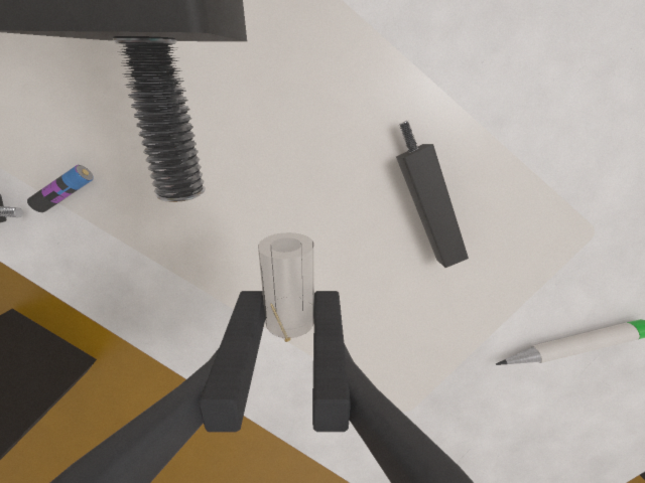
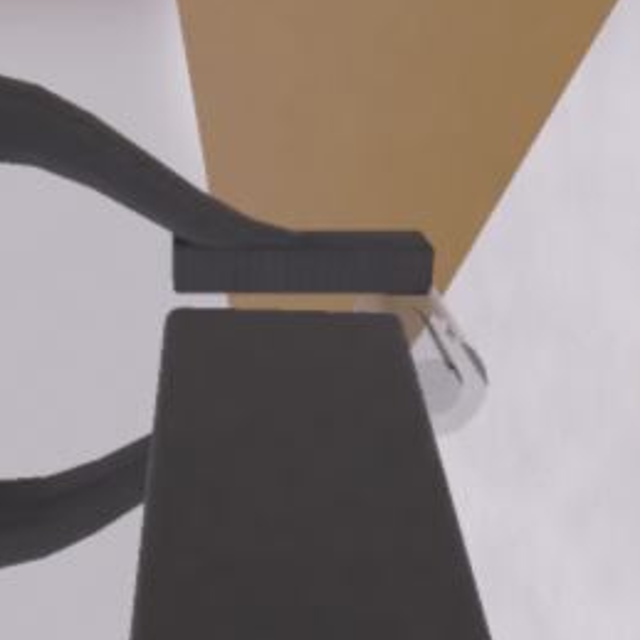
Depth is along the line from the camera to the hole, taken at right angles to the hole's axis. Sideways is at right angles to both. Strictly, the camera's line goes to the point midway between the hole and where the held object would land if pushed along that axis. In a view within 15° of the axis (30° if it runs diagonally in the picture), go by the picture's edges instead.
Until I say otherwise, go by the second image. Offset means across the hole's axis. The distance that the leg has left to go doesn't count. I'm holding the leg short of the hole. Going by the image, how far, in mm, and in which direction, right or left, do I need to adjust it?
16 mm, right
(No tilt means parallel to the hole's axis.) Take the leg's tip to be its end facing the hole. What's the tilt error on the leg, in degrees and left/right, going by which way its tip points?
3° right
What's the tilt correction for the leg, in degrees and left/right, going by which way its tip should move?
3° left
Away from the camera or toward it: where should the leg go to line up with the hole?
Away from it
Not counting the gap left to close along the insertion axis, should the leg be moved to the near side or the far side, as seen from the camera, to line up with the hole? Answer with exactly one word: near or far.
far
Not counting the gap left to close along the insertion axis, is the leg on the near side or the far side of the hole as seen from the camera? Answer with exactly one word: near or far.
near
